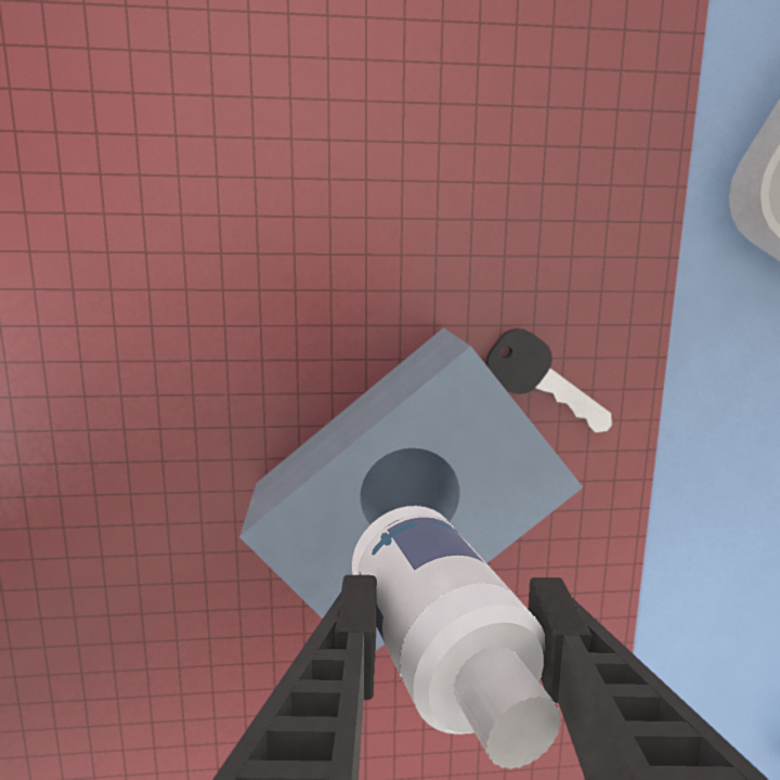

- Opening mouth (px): [410, 495]
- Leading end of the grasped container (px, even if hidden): [402, 552]
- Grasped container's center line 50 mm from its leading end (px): [508, 709]
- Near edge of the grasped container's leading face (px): [392, 513]
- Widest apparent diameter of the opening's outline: 101 px
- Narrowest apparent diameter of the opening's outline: 92 px
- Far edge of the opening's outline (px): [422, 539]
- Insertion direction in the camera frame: [-0.10, -0.23, 0.97]
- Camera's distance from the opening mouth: 16.4 cm
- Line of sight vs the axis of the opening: 24°
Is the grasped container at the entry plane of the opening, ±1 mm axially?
No
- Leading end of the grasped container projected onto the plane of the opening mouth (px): [393, 514]
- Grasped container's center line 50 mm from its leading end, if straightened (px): [440, 709]
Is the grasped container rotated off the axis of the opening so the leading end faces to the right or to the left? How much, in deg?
Left, 12°
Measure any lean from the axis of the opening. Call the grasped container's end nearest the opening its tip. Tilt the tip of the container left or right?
Right
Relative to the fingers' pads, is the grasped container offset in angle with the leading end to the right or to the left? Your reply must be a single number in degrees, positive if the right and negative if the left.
-19
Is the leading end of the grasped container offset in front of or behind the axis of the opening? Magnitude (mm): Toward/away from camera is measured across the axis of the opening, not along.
Behind, 4.0 mm
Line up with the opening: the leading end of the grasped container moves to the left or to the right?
Right
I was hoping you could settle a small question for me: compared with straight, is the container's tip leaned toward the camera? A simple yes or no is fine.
Yes
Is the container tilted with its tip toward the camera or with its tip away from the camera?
It's tilted 6° with its tip toward the camera.
